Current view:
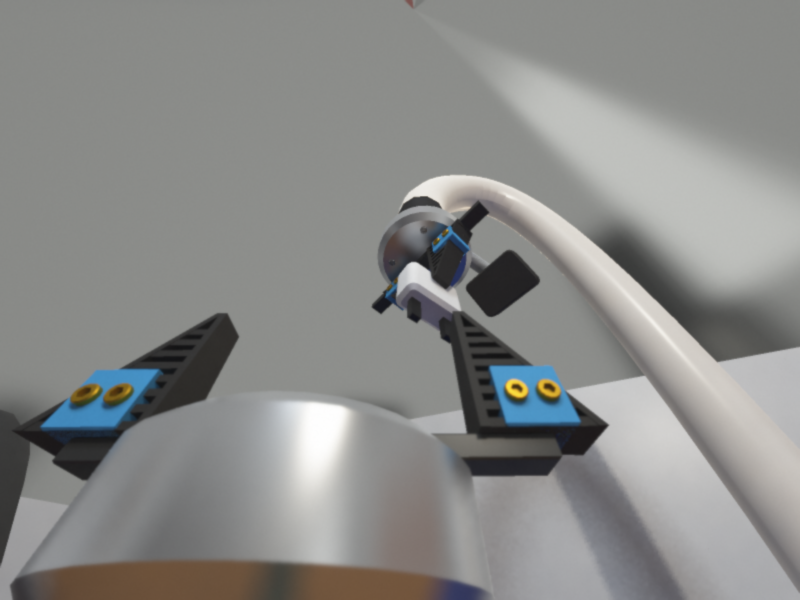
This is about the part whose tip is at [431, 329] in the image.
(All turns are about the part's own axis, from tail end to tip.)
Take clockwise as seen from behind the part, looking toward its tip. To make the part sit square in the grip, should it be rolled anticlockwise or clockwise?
anticlockwise

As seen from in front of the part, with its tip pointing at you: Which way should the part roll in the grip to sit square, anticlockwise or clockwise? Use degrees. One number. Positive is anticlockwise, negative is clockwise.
-6.2
